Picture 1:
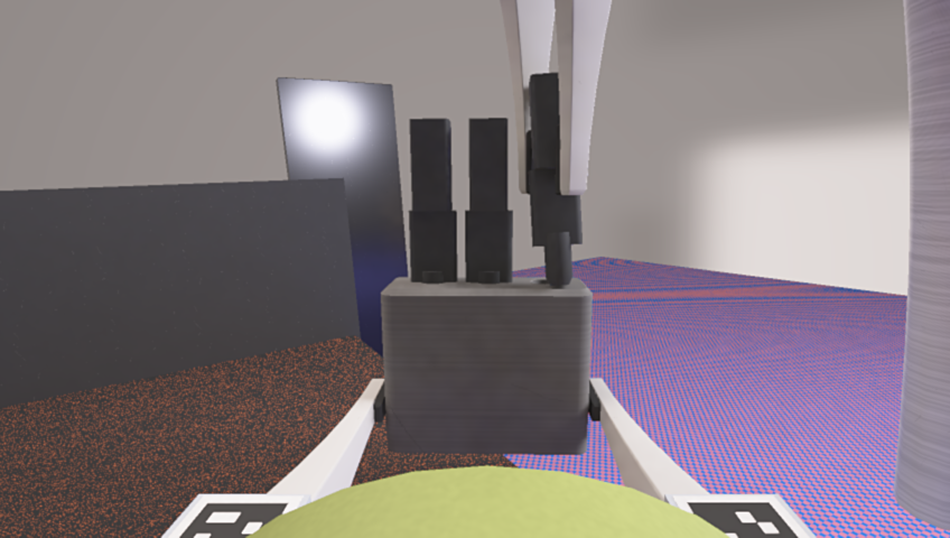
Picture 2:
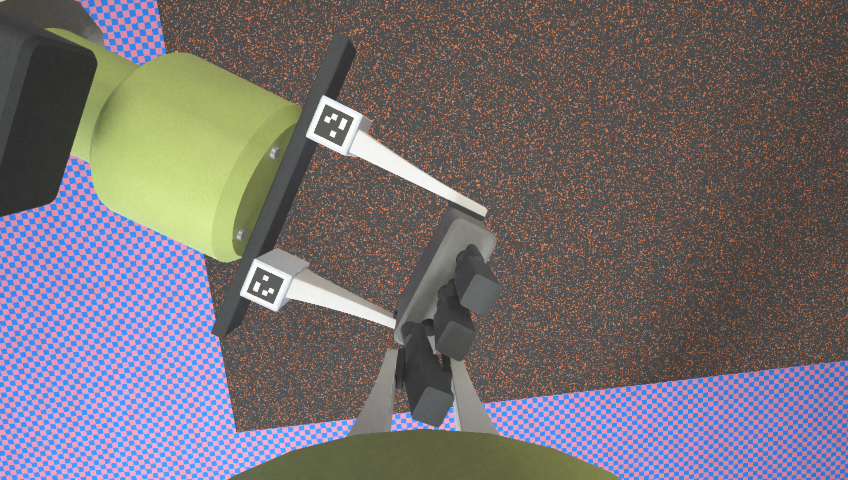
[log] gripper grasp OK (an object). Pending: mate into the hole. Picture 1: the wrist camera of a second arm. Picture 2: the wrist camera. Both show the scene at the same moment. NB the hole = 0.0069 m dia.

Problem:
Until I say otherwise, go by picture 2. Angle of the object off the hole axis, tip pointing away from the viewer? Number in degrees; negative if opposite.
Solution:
-1
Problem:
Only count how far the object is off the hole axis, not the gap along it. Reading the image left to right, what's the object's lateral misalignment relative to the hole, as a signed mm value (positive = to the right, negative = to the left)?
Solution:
-7.4 mm
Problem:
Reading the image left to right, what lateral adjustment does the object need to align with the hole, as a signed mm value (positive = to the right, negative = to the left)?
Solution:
+7.4 mm
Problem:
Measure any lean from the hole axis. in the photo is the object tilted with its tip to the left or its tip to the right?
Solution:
left
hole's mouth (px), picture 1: (543, 281)
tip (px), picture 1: (559, 284)
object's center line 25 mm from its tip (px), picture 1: (554, 183)
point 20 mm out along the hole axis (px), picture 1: (545, 204)
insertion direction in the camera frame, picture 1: [0.00, 0.99, 0.17]
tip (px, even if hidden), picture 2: (409, 327)
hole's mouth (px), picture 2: (429, 327)
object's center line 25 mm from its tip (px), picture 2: (418, 360)
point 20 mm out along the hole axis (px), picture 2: (430, 351)
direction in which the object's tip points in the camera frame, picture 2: [-0.17, -0.20, 0.96]
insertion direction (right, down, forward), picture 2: [-0.02, -0.19, 0.98]
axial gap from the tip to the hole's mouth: 0.5 mm
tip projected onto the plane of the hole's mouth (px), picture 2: (409, 327)
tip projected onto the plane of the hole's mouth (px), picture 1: (559, 286)
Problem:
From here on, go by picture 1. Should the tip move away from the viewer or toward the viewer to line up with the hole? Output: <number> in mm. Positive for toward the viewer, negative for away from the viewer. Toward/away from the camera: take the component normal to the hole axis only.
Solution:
-6.3
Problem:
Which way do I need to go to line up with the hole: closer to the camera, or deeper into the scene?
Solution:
Deeper into the scene.
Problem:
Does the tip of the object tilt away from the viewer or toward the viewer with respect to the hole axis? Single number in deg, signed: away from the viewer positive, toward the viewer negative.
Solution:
-8
